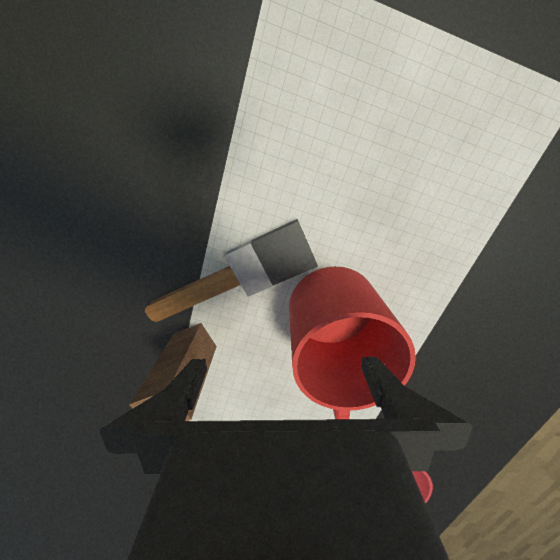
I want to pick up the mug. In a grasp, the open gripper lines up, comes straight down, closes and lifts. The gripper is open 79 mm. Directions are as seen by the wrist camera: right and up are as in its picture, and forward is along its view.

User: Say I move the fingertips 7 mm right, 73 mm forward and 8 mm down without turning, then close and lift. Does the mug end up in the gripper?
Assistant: Yes
